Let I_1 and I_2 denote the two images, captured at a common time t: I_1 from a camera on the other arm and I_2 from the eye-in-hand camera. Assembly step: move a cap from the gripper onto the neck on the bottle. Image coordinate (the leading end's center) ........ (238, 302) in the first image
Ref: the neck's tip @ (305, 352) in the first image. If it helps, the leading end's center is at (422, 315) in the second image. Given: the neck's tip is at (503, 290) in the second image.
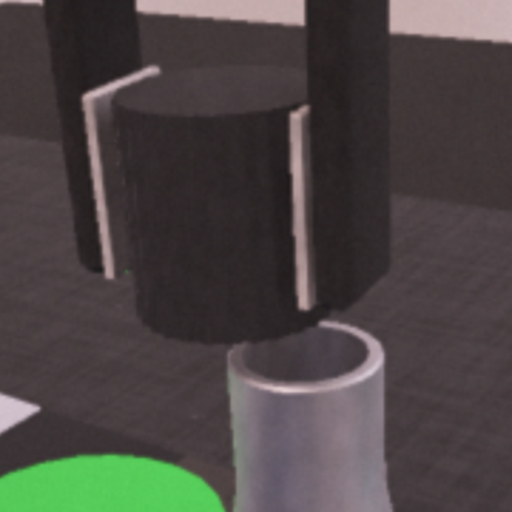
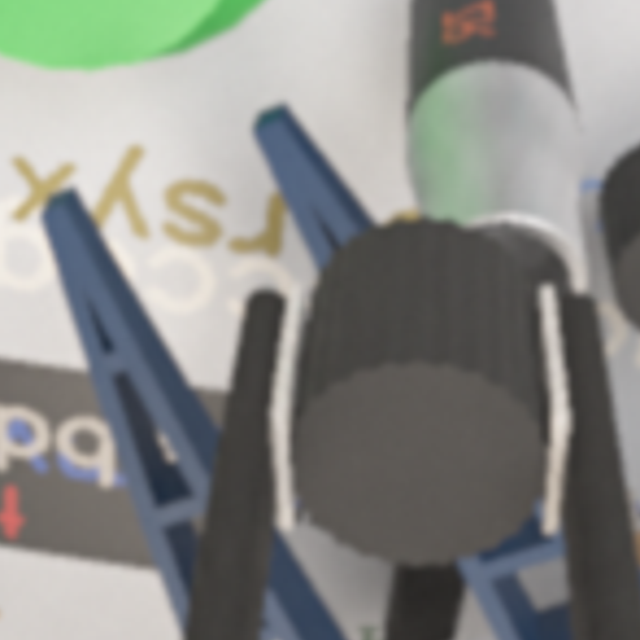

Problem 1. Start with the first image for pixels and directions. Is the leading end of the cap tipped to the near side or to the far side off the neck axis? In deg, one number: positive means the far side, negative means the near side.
-1
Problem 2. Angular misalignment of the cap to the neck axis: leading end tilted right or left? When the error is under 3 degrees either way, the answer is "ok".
ok
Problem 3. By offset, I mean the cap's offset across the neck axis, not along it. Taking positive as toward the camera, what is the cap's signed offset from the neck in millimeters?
-4.8 mm
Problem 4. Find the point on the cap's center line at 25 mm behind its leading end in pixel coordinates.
(223, 111)
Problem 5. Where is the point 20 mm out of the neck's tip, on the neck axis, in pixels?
(298, 205)
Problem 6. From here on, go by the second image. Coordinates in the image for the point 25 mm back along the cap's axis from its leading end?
(417, 452)
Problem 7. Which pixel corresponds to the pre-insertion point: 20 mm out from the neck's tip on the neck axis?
(511, 394)
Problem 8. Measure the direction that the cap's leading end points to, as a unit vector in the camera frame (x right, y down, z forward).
[0.03, -0.44, 0.90]
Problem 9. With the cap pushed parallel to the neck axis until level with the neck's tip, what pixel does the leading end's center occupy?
(423, 288)
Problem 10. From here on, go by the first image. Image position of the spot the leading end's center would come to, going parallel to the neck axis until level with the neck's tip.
(240, 340)
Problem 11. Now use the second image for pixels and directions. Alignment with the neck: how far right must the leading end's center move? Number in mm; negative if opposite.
9.6
